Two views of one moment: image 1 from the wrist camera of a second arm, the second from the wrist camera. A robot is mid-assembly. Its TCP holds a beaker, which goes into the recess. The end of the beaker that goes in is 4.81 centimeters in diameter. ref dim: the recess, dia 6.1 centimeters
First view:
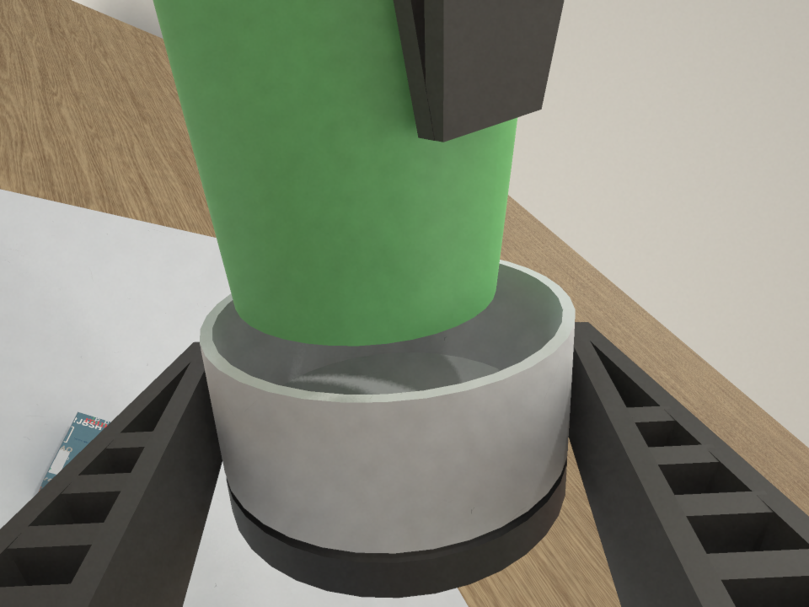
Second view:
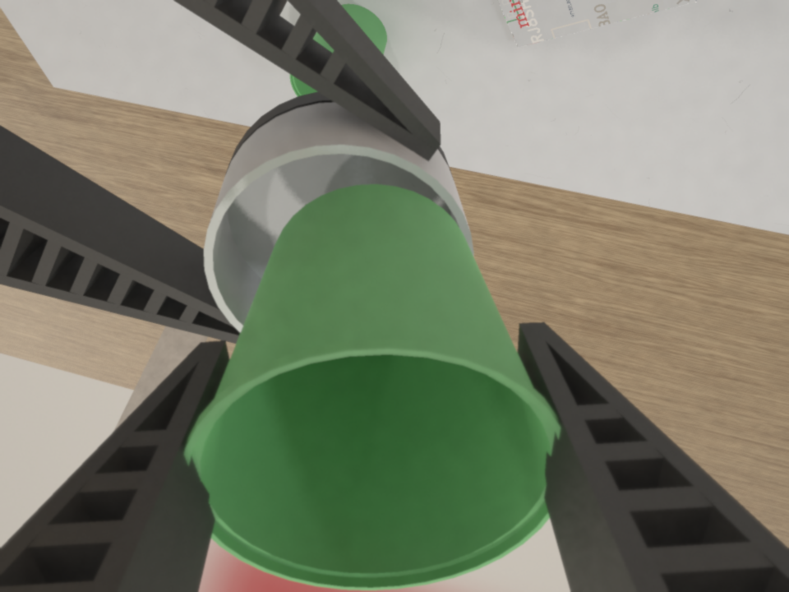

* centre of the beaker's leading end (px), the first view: (366,286)
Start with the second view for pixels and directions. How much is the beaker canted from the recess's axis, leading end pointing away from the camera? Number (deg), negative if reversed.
0
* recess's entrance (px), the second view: (341,270)
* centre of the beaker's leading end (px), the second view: (371,274)
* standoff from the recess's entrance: 1.7 mm
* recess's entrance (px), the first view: (387,306)
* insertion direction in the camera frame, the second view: [-0.07, -0.60, 0.80]
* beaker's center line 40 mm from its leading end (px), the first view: (351,57)
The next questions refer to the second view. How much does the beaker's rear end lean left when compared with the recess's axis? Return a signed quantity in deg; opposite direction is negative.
1
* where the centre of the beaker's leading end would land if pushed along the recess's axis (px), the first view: (366,294)
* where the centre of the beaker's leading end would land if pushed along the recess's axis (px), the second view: (371,270)
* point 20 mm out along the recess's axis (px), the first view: (380,196)
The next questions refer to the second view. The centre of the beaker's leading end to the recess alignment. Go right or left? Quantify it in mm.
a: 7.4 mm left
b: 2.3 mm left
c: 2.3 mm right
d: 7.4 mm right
a
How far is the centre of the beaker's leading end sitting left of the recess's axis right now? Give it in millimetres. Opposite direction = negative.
-7.4
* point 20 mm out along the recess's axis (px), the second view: (341,323)
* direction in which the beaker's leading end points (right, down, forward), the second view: [-0.05, -0.60, 0.80]
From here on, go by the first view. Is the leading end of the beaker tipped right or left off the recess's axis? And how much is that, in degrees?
left, 1 degree
